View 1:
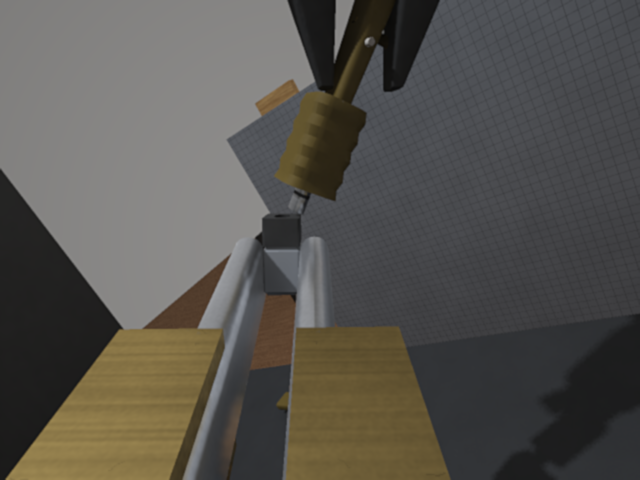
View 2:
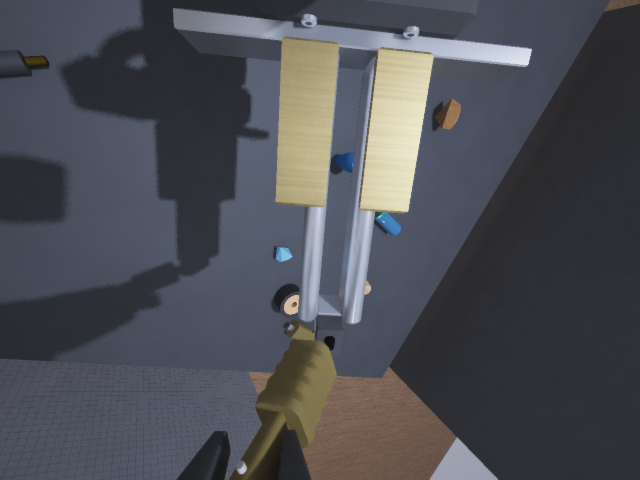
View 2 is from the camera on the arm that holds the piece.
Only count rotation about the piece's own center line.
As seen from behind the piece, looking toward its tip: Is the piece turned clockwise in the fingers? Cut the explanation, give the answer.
No
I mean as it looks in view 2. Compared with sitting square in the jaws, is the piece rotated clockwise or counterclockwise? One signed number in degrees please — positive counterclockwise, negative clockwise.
+15
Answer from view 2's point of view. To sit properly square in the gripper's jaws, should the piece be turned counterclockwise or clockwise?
Clockwise
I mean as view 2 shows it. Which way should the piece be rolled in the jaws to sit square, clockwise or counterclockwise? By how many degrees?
Clockwise, 15°
